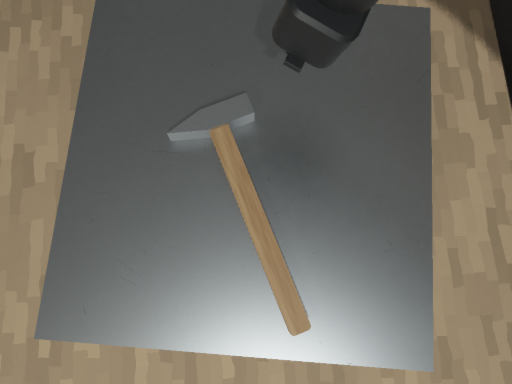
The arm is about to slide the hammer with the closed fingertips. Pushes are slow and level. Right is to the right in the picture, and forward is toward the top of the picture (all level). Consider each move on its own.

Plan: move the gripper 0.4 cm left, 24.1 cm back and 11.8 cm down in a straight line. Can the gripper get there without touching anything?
No.

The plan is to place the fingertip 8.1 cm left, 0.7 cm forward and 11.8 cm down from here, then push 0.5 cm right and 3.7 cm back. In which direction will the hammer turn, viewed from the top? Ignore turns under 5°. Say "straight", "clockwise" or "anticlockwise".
straight

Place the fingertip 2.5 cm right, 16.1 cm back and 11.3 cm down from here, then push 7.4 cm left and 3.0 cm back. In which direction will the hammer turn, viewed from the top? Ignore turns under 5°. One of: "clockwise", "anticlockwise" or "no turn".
clockwise

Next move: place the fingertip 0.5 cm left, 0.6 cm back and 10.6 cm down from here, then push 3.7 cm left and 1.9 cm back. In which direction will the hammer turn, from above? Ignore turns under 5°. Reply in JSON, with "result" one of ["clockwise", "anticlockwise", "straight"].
{"result": "straight"}

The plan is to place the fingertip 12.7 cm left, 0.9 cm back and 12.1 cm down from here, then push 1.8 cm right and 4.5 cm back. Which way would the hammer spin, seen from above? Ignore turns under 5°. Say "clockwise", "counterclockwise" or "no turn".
counterclockwise

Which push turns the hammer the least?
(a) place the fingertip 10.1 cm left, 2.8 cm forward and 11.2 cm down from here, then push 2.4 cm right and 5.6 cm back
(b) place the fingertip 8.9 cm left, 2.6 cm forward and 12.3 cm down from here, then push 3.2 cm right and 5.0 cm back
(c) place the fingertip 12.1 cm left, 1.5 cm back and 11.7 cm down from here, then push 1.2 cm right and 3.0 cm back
(a)
